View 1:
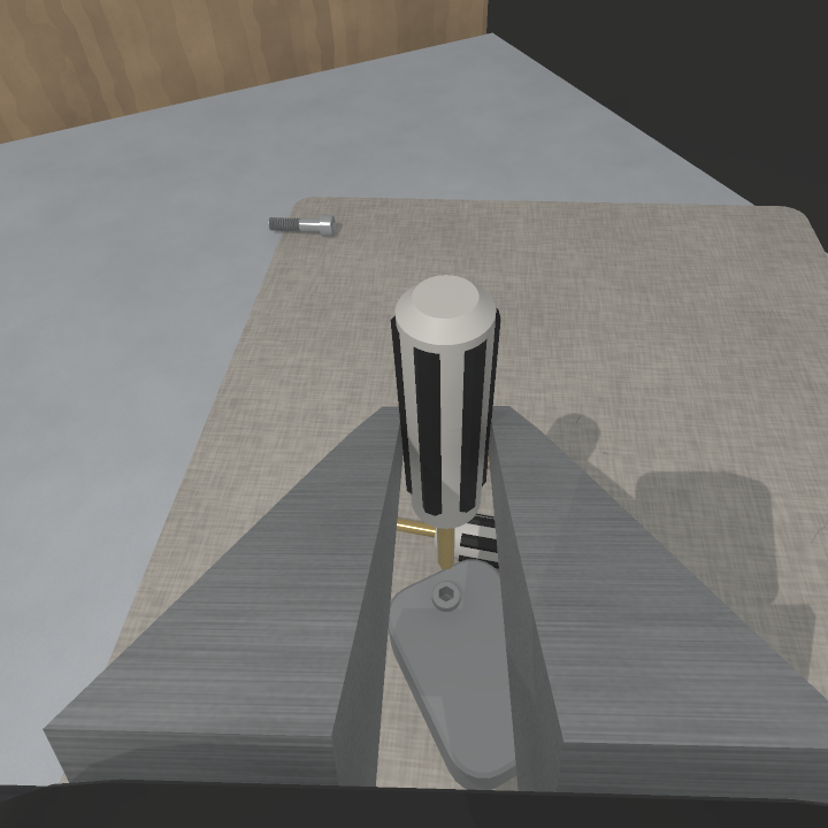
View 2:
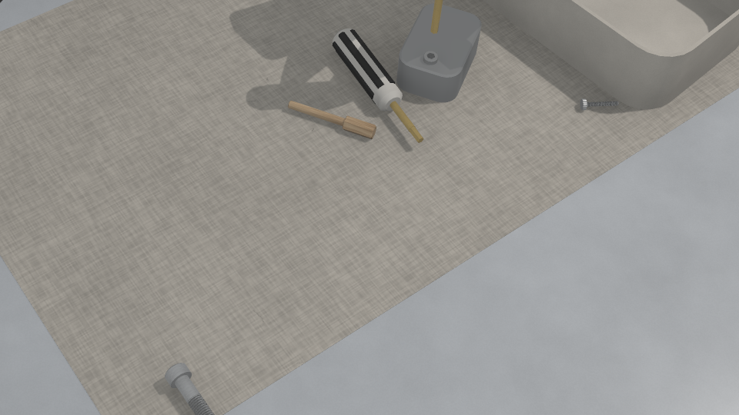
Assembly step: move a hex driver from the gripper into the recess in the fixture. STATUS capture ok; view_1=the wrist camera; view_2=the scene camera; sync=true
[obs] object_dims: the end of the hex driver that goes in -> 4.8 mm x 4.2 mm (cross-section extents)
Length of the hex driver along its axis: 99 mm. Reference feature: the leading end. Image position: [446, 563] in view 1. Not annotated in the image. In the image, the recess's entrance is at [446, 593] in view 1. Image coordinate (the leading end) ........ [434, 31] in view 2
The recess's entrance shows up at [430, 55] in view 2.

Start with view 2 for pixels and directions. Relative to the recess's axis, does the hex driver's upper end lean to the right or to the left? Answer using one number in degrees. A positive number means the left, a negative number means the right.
-0.3
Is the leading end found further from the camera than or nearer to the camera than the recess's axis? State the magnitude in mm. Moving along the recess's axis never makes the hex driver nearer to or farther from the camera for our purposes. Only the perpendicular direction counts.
0.2 mm nearer
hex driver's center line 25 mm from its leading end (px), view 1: [445, 520]
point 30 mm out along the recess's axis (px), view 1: [446, 549]
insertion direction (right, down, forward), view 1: [0.04, 0.63, 0.78]
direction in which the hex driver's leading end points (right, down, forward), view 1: [0.04, 0.62, 0.78]
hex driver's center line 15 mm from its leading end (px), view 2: [436, 13]
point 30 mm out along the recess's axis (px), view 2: [435, 20]
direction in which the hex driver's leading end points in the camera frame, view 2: [-0.05, 0.57, 0.82]
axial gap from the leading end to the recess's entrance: 21.3 mm
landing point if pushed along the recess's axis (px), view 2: [430, 56]
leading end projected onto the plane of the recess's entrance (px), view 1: [445, 593]
